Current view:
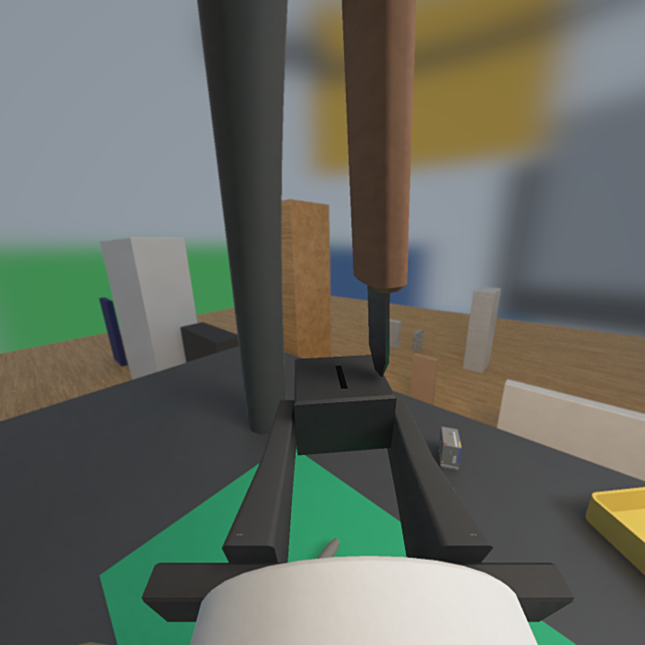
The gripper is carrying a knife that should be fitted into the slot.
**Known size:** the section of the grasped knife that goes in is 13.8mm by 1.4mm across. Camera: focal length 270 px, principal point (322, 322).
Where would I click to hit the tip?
(378, 372)
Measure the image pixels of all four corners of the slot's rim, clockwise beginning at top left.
(335, 365), (341, 365), (347, 388), (340, 389)
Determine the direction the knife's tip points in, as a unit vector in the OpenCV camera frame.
[0.09, 0.92, 0.37]
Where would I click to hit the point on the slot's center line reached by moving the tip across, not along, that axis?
(341, 373)
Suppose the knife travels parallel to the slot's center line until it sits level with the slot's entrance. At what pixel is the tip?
(378, 375)
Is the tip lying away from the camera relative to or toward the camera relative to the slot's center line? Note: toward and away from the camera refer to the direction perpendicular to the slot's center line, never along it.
away
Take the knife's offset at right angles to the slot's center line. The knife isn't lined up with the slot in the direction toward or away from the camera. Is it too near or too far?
Too far
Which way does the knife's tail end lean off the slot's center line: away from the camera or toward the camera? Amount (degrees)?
toward, 1°
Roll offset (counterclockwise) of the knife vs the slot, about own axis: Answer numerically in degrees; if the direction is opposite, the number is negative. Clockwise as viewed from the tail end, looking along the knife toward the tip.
8
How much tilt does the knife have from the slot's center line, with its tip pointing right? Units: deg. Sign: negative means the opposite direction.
4
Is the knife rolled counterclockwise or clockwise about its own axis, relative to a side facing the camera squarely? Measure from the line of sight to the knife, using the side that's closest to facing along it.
counterclockwise
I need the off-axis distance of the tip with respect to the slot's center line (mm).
13.3 mm
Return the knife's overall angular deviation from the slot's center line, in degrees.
4°
